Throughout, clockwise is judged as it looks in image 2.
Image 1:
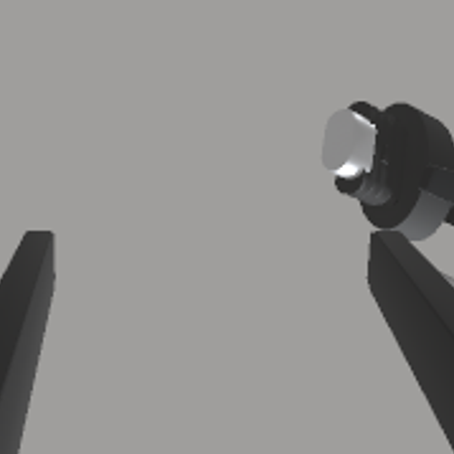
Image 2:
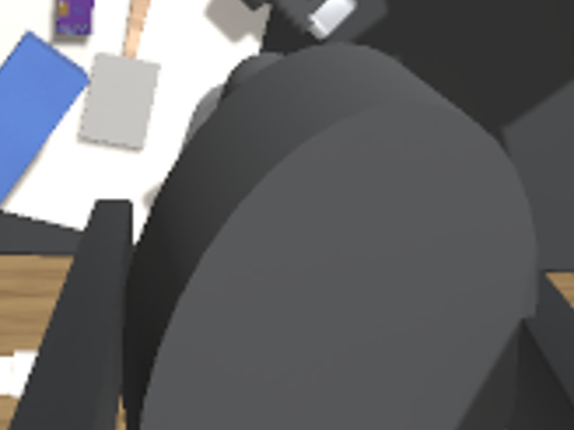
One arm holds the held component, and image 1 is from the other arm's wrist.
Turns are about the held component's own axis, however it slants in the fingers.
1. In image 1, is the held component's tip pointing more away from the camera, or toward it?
Toward

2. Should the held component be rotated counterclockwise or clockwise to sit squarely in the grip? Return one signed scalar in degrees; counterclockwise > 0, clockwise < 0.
18.4
